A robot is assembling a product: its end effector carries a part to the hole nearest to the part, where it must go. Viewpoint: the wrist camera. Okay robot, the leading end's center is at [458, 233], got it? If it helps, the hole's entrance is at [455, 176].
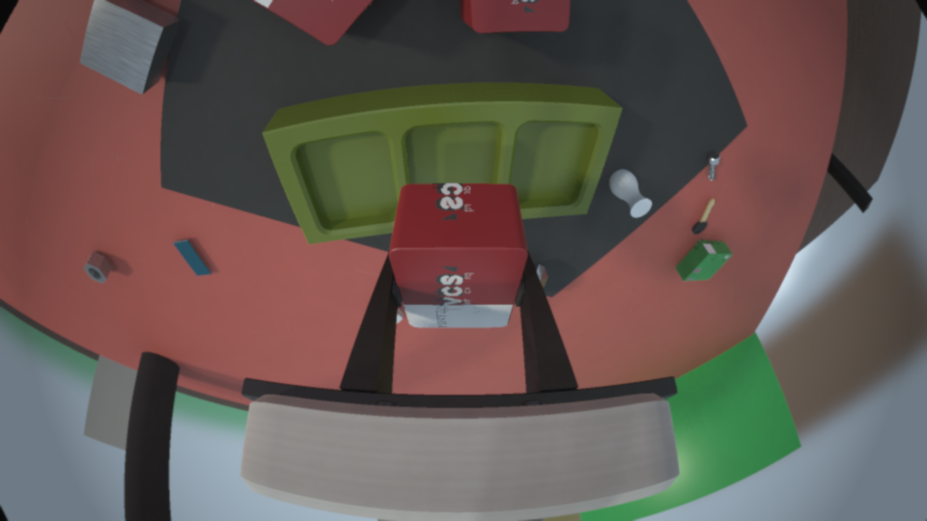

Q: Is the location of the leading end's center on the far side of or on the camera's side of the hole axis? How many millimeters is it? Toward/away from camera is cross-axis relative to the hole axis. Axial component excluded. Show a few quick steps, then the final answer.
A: Leading end at [458, 233], hole at [455, 176]
Gap along the axis ≈ 44.2 mm
Pushed straight in, it lands at [444, 168]
Its miss has a component of 10.0 px towards the camera
Scale that way ≈ 1.64 px/mm
Offset = 10.0 / 1.64 = 6.1 mm
=> camera's side, 6.1 mm

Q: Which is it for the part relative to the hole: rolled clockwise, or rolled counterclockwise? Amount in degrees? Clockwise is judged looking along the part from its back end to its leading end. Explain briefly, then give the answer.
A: Across its leading end, its midline runs from [407, 233] to [509, 233]
Matched to the hole, that would run from [407, 233] to [509, 234]
So it's rolled about 1° counterclockwise
=> counterclockwise, 1°

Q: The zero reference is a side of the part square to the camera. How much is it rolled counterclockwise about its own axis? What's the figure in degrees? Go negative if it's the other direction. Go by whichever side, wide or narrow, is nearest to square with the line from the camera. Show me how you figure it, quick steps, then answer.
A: Across its leading end, its midline runs from [407, 233] to [509, 233]
Square to the camera, that would run from [407, 233] to [509, 233]
So it's rolled about 0°
=> 0

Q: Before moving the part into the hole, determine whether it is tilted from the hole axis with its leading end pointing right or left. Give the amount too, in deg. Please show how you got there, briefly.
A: Leading end at [458, 233]
20 mm back along its center line: [458, 276]
If it were straight, that would be at [467, 274]
The difference has a component of 9.6 px left
At about 2.89 px/mm, that's 9.6 / 2.89 = 3.3 mm
Its back end leans asin(3.3 / 20) = 9° that way, so its leading end points right
=> right, 9°
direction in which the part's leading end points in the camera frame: [-0.01, -0.82, 0.57]
